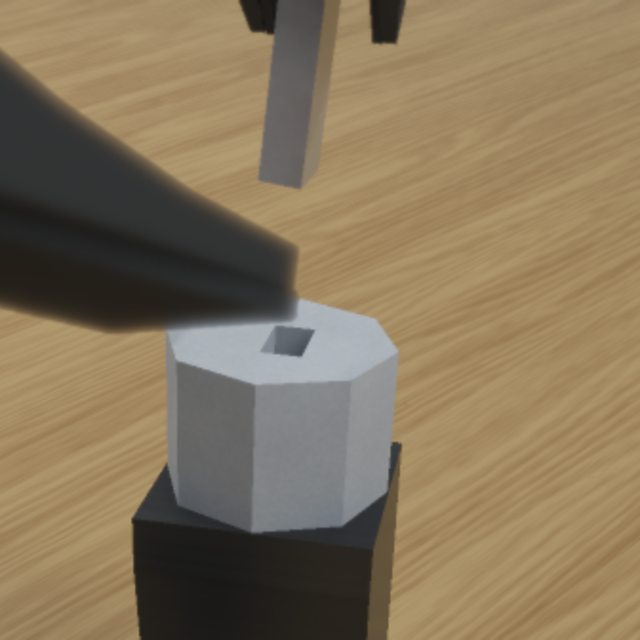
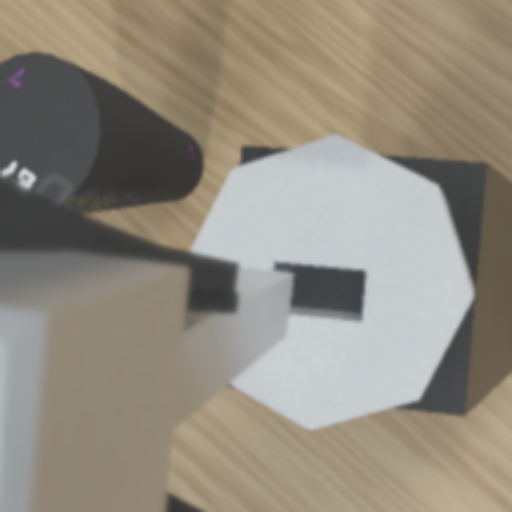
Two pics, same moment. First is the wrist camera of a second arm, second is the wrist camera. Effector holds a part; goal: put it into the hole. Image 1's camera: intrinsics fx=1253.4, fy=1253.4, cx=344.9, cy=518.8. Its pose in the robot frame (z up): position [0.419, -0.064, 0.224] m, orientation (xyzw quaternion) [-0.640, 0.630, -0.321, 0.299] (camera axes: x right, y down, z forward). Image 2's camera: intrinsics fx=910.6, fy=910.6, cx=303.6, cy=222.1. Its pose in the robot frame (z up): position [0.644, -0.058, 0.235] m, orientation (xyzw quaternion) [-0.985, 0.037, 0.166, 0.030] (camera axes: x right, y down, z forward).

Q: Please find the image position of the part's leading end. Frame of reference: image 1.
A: (288,175)
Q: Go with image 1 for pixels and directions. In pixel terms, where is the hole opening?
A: (288,340)
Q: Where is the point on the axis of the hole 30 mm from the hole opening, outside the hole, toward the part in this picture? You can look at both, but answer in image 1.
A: (294,162)
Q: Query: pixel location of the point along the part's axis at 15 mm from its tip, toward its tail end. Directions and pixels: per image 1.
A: (301,75)
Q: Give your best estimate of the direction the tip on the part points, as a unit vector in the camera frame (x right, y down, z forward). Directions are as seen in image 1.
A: [-0.14, 0.85, 0.50]
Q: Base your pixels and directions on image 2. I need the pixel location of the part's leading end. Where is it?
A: (232,297)
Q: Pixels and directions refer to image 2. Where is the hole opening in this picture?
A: (317,291)
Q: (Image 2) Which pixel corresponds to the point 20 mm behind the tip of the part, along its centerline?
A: (168,328)
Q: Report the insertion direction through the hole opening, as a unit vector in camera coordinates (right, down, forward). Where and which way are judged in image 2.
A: [0.19, 0.03, 0.98]
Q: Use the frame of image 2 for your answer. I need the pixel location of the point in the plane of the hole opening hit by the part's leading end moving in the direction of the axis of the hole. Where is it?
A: (287,287)
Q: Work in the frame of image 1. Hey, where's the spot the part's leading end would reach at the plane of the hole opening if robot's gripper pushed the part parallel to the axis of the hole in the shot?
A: (282,349)
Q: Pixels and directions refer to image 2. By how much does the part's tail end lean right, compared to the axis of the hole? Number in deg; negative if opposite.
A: 0
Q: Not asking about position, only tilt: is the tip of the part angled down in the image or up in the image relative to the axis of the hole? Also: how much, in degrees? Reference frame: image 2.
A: 5° up
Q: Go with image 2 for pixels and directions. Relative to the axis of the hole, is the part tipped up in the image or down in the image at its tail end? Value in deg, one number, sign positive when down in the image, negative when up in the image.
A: 5
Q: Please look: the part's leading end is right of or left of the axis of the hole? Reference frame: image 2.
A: left
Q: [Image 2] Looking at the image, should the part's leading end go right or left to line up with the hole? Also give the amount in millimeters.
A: 4 mm right
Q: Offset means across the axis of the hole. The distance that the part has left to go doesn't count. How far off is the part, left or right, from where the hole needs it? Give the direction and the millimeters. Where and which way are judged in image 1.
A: 1 mm left
